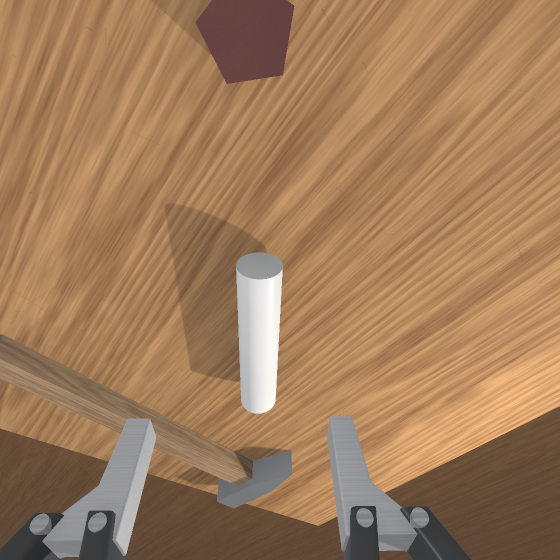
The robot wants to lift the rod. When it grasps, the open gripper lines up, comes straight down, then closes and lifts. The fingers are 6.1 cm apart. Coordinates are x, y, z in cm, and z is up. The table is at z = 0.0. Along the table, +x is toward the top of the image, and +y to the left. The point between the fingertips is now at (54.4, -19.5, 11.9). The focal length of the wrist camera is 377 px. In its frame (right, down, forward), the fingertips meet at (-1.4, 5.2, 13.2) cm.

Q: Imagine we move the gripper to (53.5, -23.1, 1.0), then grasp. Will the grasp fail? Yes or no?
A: Yes
